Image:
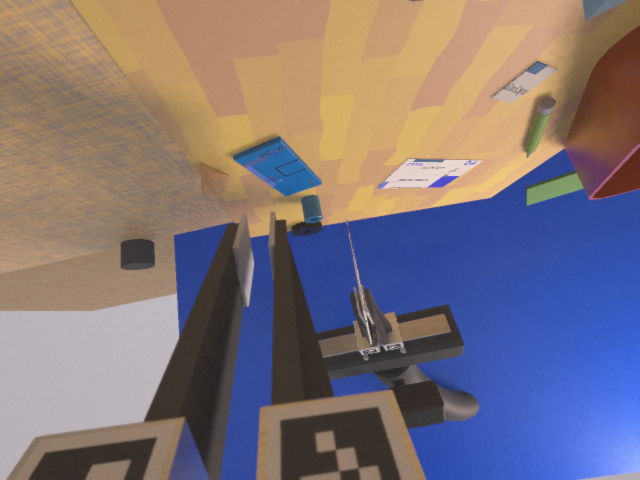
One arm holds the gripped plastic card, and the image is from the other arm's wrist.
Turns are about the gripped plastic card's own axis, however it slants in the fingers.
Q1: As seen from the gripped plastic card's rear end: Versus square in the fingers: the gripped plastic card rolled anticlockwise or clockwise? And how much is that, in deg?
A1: anticlockwise, 2 deg
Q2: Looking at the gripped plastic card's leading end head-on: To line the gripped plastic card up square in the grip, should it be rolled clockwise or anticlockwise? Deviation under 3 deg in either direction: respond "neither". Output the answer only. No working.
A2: neither
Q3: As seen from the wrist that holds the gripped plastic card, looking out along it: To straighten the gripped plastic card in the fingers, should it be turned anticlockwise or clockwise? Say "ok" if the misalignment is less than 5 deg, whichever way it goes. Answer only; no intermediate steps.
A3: ok
